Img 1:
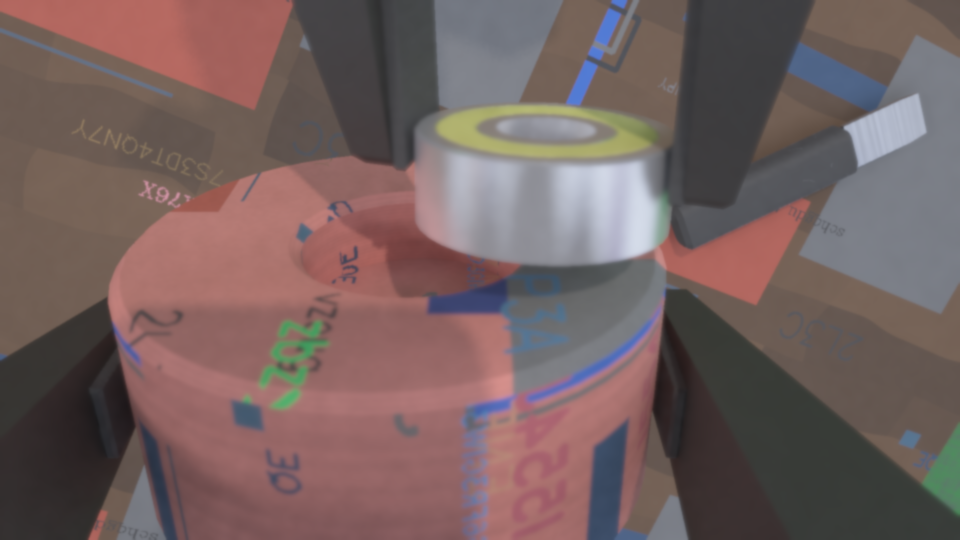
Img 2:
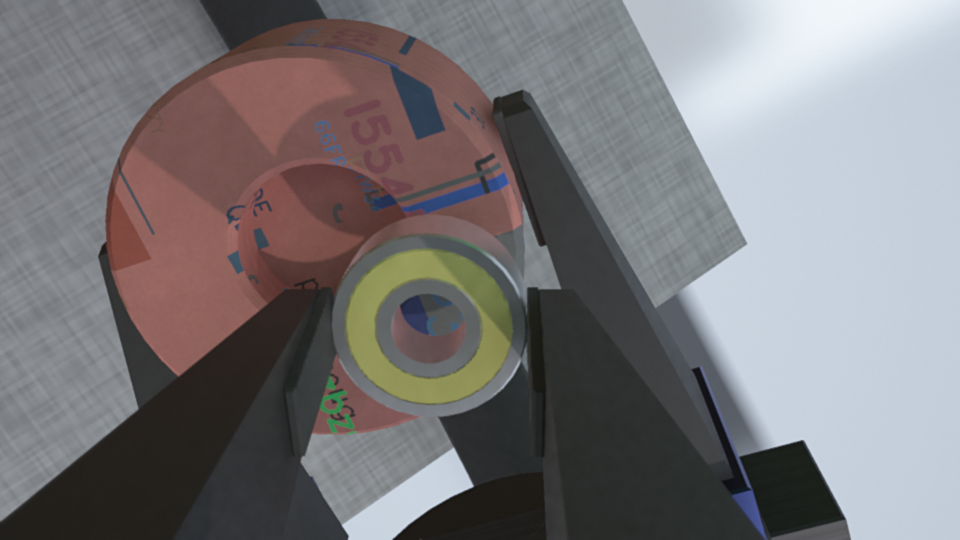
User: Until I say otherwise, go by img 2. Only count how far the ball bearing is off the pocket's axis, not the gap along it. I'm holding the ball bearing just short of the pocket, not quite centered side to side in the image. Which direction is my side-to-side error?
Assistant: Rightward.
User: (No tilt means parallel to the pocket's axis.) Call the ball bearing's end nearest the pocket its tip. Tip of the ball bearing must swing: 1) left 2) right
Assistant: 1
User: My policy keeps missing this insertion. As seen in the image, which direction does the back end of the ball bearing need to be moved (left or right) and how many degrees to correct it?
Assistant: Right, 2 degrees
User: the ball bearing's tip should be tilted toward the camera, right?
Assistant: yes
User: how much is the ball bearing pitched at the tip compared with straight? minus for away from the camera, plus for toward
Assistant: -5°
